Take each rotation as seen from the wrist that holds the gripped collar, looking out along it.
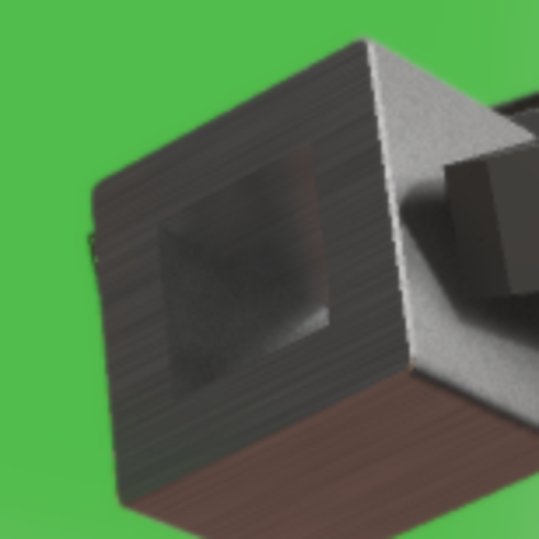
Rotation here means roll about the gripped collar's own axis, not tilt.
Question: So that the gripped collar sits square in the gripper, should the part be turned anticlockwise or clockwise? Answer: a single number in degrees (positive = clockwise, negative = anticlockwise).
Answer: -16.2
